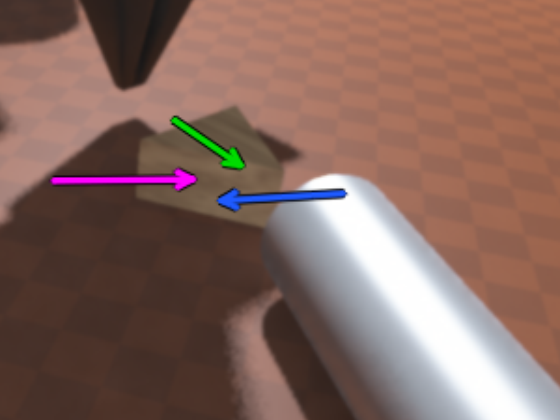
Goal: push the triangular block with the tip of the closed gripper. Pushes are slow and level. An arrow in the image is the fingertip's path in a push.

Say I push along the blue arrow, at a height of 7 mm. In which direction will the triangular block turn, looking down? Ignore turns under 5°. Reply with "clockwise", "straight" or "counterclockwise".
clockwise
